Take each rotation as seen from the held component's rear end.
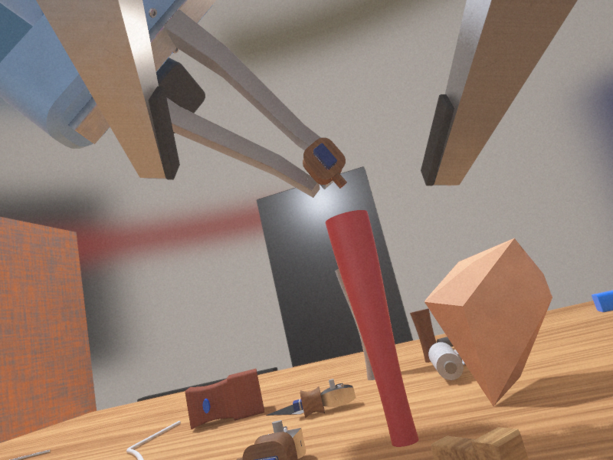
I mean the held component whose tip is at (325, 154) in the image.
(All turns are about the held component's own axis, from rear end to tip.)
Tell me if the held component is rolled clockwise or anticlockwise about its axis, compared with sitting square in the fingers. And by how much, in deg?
13 deg anticlockwise
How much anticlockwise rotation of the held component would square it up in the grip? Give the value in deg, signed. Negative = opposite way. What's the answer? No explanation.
-13
